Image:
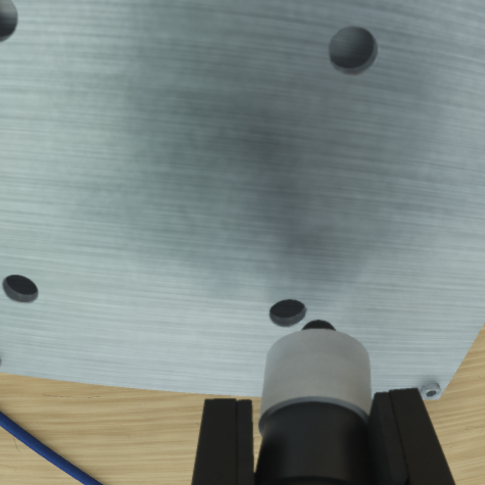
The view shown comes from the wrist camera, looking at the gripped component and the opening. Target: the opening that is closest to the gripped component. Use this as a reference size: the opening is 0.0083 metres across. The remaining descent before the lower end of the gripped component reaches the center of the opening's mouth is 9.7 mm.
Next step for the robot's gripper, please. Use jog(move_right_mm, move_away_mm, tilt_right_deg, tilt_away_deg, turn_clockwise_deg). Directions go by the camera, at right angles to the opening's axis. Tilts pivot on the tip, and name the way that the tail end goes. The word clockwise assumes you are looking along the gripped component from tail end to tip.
jog(-5.9, 3.5, 9, 1, 0)
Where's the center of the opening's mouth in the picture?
(287, 313)
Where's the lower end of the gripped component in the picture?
(318, 330)
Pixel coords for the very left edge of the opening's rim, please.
(269, 316)
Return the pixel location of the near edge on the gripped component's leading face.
(317, 319)
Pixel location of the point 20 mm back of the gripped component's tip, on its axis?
(316, 411)
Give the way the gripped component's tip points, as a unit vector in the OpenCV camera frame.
[0.12, -0.59, 0.80]
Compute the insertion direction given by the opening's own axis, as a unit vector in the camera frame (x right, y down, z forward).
[-0.03, -0.59, 0.81]
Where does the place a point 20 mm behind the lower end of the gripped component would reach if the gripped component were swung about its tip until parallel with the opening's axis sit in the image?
(333, 410)
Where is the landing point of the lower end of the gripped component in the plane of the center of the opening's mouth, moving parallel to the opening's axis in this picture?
(312, 298)
